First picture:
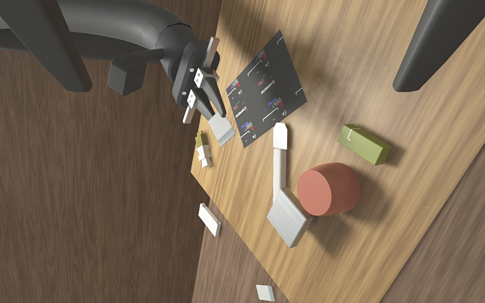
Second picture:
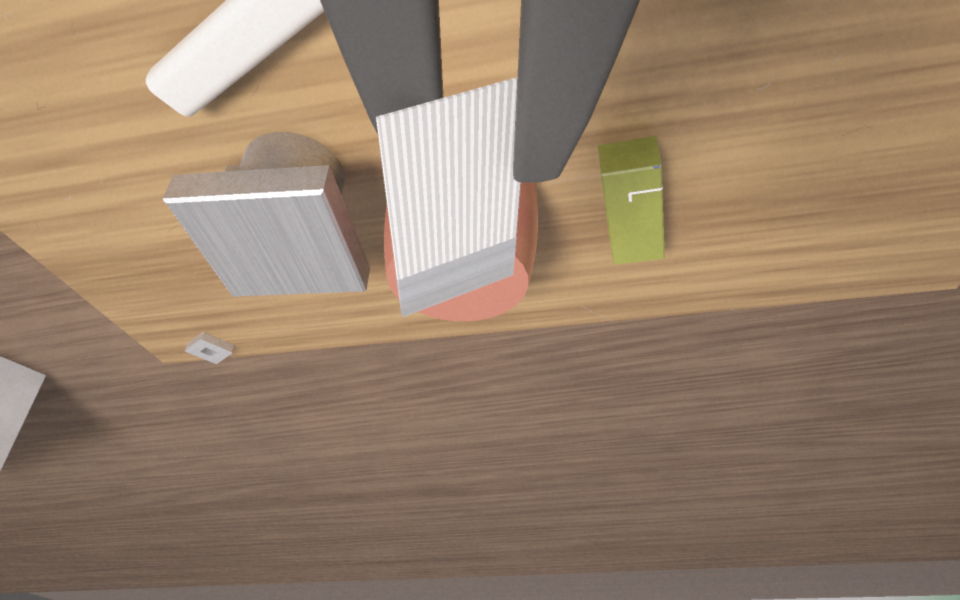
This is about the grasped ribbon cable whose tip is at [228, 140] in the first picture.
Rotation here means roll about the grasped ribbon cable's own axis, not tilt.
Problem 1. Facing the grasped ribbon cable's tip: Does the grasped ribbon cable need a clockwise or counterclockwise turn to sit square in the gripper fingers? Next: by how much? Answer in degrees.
Counterclockwise, 27°

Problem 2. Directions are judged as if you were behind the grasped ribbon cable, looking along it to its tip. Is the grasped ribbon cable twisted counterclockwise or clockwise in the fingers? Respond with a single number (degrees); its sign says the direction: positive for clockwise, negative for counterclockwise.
-27
